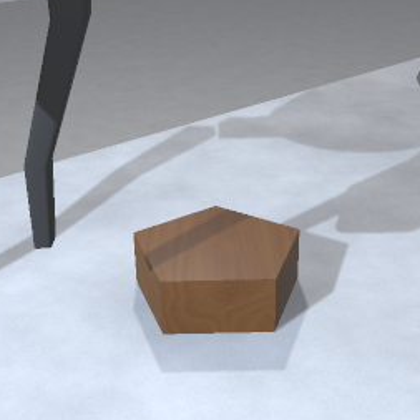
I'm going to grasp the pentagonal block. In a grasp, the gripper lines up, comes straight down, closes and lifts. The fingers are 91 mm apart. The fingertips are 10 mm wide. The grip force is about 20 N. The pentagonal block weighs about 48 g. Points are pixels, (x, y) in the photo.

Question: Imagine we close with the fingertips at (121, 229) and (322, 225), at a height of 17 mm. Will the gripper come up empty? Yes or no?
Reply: Yes
